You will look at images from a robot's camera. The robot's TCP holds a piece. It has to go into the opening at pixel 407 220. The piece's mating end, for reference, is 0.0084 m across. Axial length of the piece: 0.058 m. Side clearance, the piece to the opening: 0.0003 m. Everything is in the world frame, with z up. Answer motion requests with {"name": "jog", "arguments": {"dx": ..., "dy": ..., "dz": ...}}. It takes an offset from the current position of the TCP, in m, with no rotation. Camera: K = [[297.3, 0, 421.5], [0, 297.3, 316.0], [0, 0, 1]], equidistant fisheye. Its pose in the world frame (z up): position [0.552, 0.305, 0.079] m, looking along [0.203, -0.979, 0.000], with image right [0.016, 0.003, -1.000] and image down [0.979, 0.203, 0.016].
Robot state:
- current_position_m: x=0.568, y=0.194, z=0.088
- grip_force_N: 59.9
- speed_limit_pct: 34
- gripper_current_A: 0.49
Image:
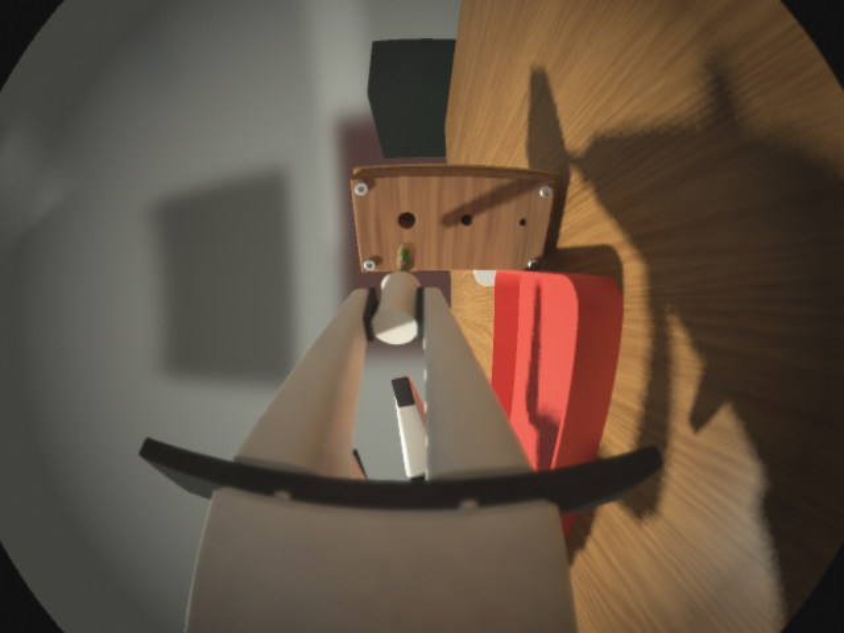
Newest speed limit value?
34%
